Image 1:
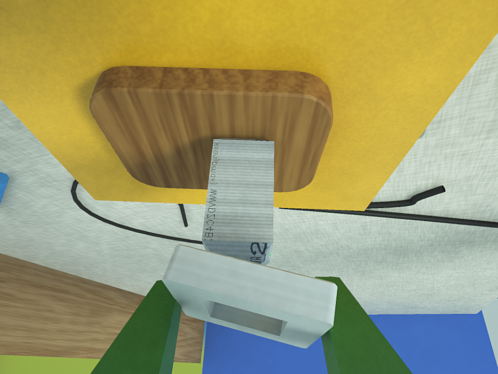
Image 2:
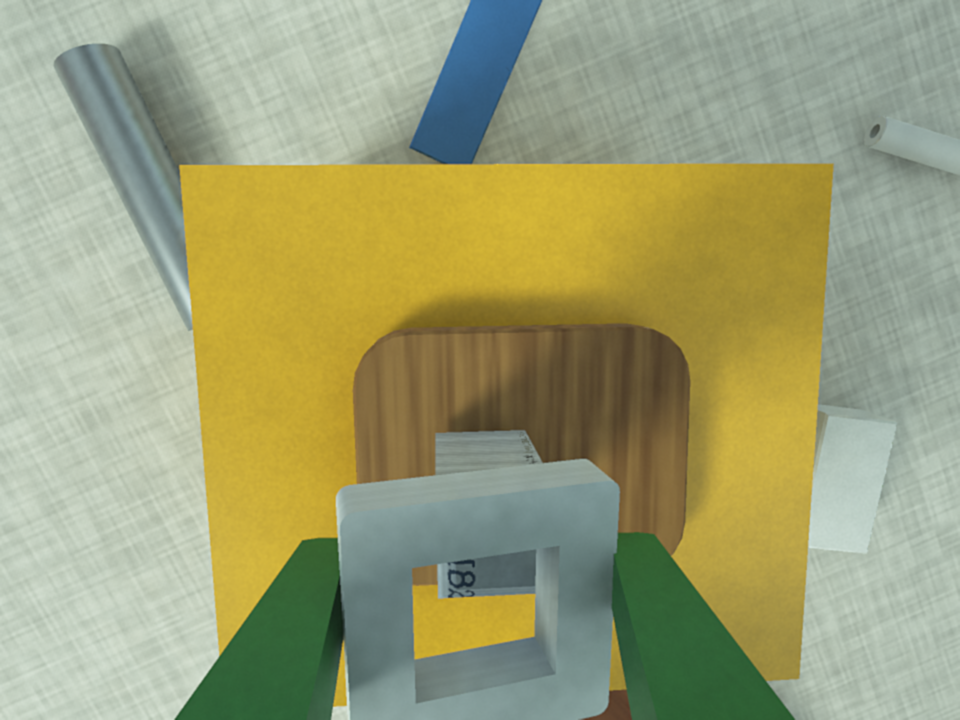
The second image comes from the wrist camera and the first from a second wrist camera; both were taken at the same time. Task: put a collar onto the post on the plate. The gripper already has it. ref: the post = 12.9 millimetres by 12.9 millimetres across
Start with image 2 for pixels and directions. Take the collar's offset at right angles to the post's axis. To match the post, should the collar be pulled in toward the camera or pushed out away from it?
Pulled in

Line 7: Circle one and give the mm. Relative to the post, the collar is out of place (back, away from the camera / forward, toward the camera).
Back, away from the camera, 1.4 mm

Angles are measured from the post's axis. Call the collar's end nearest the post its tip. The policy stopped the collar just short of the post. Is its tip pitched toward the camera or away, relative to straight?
Its tip is pitched toward the camera.

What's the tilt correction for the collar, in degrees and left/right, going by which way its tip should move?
11° right

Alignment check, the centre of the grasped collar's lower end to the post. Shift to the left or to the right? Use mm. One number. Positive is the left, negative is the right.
-3.3
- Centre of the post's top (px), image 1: (237, 262)
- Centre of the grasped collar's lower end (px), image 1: (252, 286)
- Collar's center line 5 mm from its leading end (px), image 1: (245, 314)
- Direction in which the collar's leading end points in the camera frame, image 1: [0.25, -0.81, 0.53]
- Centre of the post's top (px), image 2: (497, 549)
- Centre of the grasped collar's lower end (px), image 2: (471, 588)
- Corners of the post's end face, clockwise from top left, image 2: (454, 511), (538, 507), (538, 585), (456, 589)
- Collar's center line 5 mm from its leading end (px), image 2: (485, 619)
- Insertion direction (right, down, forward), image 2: [-0.07, -0.15, 0.99]
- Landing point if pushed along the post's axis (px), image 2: (468, 566)
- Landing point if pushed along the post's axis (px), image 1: (253, 260)
